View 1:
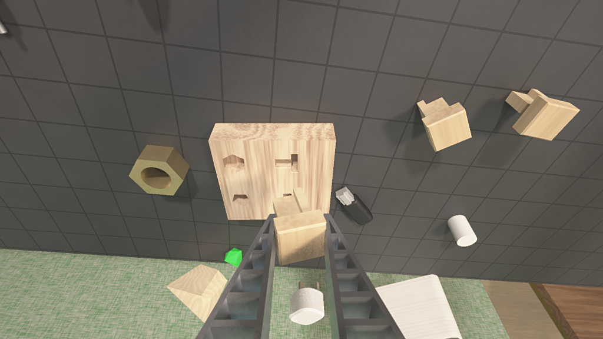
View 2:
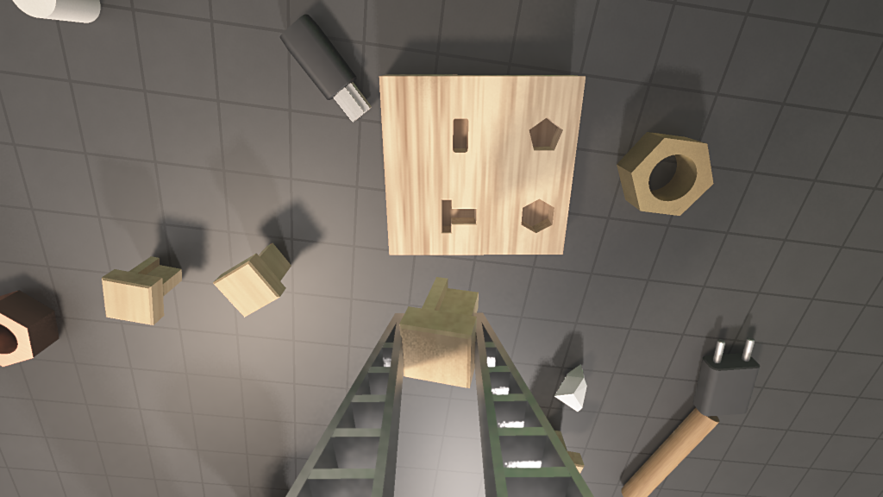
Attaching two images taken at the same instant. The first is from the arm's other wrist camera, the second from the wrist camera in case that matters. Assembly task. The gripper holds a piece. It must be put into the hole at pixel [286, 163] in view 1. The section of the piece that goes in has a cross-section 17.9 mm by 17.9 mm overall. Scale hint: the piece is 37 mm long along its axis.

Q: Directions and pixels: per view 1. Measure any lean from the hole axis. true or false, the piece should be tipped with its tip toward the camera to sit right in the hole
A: true
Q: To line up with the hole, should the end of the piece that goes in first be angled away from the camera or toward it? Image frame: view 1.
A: toward
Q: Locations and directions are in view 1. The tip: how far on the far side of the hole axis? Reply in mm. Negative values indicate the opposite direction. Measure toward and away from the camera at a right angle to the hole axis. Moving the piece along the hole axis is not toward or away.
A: -16.1
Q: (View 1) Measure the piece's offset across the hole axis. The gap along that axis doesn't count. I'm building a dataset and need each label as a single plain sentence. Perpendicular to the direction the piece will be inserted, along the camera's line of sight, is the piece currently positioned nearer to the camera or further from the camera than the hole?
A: It is positioned nearer to the camera.
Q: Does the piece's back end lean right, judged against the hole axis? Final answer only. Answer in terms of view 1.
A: Yes
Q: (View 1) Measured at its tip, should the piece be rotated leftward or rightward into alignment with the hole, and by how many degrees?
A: Rightward, 14°
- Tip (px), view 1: (287, 200)
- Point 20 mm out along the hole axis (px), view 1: (285, 180)
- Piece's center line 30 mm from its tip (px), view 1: (299, 235)
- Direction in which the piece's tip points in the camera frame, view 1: [-0.26, -0.54, 0.80]
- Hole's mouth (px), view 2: (459, 216)
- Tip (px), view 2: (457, 296)
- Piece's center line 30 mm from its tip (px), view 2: (439, 344)
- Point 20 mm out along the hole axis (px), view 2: (461, 230)
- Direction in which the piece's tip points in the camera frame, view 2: [0.24, -0.50, 0.83]
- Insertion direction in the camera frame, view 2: [-0.01, -0.41, 0.91]
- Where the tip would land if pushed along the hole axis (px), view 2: (453, 244)
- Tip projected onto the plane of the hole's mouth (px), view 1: (289, 147)
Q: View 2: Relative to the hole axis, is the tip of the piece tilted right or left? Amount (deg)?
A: Right, 15 degrees
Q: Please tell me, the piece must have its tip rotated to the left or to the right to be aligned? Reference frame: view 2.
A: To the left.
